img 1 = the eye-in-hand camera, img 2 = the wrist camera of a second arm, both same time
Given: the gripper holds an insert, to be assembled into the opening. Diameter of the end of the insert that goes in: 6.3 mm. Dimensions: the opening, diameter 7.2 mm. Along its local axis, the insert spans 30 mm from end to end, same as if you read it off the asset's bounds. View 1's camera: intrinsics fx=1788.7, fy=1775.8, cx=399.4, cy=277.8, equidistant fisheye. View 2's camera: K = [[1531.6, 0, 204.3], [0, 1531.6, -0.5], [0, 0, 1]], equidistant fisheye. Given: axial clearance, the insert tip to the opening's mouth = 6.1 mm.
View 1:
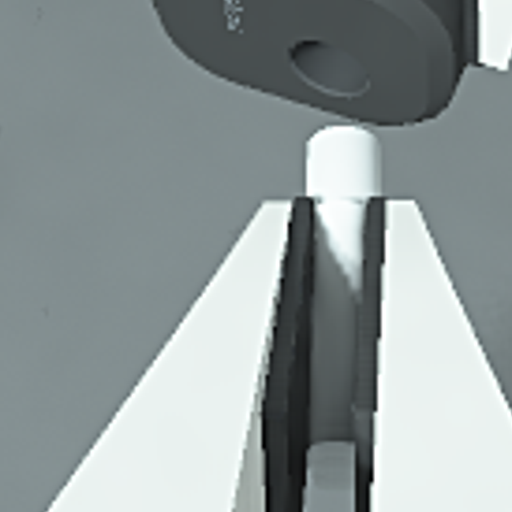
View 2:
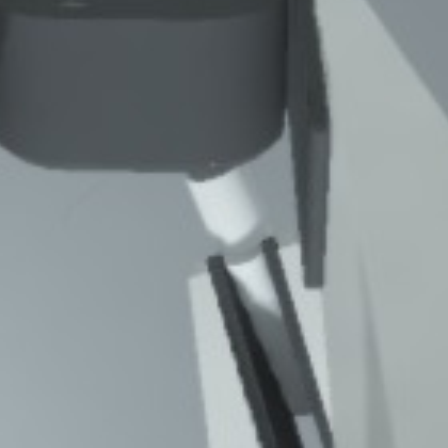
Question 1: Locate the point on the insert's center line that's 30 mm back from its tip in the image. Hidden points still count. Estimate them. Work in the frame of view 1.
(337, 467)
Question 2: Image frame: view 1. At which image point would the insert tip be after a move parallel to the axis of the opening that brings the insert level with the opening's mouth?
(370, 90)
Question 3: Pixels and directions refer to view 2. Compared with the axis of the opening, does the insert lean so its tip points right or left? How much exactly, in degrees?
left, 21°
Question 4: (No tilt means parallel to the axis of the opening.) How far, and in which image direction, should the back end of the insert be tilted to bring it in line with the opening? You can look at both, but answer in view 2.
21° to the left
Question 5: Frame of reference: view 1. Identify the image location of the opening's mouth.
(328, 69)
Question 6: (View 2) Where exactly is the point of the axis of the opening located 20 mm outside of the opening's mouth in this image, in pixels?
(175, 286)
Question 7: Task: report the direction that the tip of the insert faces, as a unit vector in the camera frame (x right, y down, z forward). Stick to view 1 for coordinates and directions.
[0.00, -0.88, 0.48]
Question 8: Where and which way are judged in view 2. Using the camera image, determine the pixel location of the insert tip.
(213, 165)
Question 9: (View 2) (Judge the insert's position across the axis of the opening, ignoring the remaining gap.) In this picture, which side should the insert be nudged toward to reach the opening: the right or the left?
It should be nudged toward the left.
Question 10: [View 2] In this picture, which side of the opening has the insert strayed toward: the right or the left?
It has strayed toward the right.
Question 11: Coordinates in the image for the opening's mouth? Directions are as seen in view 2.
(174, 117)
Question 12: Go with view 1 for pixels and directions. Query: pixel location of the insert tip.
(344, 145)
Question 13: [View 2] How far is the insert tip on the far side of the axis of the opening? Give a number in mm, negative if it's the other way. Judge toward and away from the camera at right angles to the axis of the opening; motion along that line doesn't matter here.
1.2
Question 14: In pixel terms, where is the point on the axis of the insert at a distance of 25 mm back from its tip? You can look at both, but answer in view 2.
(293, 353)
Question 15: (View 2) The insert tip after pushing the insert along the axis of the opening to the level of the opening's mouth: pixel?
(213, 112)
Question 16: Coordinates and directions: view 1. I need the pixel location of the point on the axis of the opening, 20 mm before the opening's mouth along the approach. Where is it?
(236, 254)
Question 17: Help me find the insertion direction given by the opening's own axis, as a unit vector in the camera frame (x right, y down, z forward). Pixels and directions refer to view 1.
[0.36, -0.82, 0.45]
